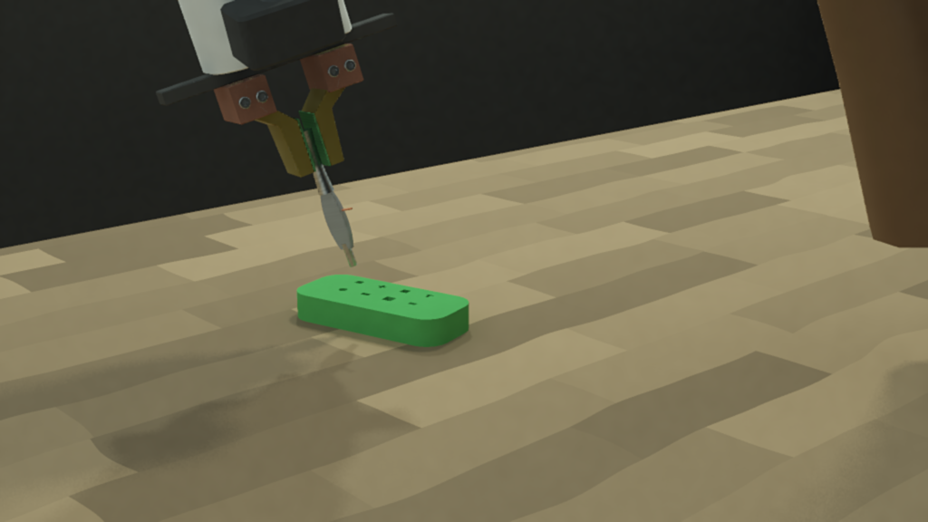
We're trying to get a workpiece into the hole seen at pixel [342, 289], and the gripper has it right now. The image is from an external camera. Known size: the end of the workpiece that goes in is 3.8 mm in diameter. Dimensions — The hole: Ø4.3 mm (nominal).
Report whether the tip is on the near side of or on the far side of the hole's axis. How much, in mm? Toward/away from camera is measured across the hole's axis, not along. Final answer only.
16.2 mm to the near side

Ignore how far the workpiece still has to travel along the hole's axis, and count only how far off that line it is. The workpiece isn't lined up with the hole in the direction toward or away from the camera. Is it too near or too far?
Too near

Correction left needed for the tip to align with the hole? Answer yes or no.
yes

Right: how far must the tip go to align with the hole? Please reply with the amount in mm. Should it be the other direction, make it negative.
-5.4

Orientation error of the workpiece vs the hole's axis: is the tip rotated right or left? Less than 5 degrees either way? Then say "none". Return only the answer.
right

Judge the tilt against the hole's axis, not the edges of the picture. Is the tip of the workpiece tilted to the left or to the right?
The tip is tilted to the right.
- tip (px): (353, 265)
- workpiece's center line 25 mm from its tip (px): (335, 216)
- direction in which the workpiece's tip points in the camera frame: [0.31, 0.91, 0.29]
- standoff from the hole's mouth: 16.8 mm
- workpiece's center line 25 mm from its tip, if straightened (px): (352, 213)
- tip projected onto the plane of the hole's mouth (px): (354, 299)
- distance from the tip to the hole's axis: 17.1 mm
